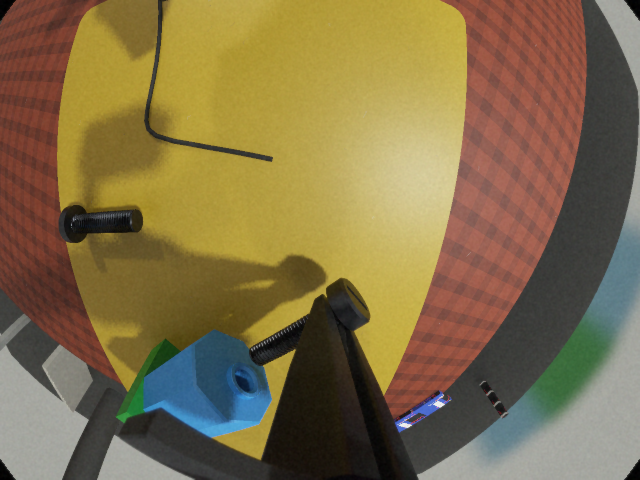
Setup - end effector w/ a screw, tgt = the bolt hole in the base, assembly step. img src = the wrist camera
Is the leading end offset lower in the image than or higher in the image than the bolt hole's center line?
Higher
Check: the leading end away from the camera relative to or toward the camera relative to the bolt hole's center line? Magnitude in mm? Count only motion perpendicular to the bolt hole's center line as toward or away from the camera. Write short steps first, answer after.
Leading end at (256, 356), bolt hole at (246, 379)
Gap along the axis ≈ 7.6 mm
Pushed straight in, it lands at (249, 360)
Its miss has a component of 12.4 px away from the camera
Scale that way ≈ 0.88 px/mm
Offset = 12.4 / 0.88 = 14.1 mm
Answer: 14.1 mm away
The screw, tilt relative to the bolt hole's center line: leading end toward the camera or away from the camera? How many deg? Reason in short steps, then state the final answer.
If it were straight, the screw would be seen about 54° from end-on
It's seen about 50° from end-on
Its tail end leans 54 - 50 = 4° toward the camera, so its leading end points away from the camera
Answer: 4° away
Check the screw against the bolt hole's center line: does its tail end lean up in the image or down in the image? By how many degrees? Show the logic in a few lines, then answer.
Leading end at (256, 356)
50 mm back along its center line: (312, 325)
If it were straight, that would be at (313, 322)
The difference has a component of 2.4 px down in the image
At about 1.61 px/mm, that's 2.4 / 1.61 = 1.5 mm
Its tail end leans asin(1.5 / 50) = 2° that way, so its leading end points up in the image
Answer: 2° down
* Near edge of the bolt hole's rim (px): (239, 383)
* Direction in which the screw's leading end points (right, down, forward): [-0.79, 0.58, 0.21]
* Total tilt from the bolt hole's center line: 5°
